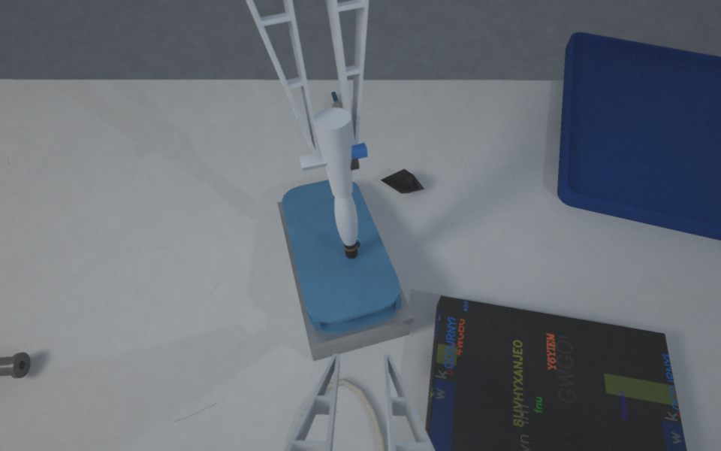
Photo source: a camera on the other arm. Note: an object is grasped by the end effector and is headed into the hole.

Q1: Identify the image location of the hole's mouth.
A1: (353, 243)

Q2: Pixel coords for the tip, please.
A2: (351, 254)

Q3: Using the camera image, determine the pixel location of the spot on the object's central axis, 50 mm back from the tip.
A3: (341, 185)

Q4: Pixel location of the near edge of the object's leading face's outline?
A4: (352, 259)

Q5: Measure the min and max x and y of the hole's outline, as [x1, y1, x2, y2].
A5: [346, 238, 360, 248]

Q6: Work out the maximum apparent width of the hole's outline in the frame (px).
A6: 14 px

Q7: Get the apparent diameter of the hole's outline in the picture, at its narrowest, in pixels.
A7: 10 px

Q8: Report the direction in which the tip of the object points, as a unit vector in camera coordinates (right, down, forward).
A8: [0.08, 0.68, 0.73]

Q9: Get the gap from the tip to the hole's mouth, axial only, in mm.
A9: 1.1 mm

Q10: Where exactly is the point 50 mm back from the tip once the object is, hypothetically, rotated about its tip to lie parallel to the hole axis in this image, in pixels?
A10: (345, 183)

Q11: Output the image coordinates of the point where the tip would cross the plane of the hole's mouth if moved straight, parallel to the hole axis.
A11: (351, 255)

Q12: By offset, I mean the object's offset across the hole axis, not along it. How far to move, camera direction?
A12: 8.9 mm away from the camera.

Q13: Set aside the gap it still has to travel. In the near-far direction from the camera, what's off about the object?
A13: It's too near the camera.

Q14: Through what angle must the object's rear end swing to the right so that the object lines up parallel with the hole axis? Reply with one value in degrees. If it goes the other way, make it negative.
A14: 2.1

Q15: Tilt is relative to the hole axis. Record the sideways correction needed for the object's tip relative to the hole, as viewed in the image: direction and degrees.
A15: Left, 2.1°

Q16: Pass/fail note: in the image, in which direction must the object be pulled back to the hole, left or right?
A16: Right

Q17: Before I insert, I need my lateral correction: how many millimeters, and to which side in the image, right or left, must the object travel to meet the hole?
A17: 1.5 mm, right
